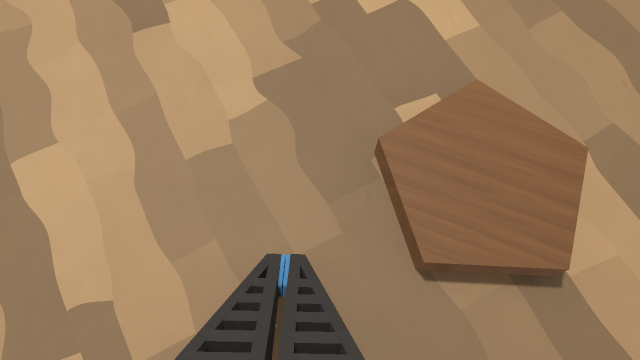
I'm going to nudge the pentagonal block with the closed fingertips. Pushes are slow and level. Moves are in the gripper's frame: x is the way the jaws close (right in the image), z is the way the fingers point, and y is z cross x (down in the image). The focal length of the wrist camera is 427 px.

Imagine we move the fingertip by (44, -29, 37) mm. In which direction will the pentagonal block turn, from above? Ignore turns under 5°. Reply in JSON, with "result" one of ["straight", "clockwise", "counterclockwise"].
{"result": "clockwise"}

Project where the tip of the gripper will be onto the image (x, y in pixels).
(410, 134)

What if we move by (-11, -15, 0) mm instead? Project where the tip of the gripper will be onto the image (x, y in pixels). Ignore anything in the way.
(250, 222)
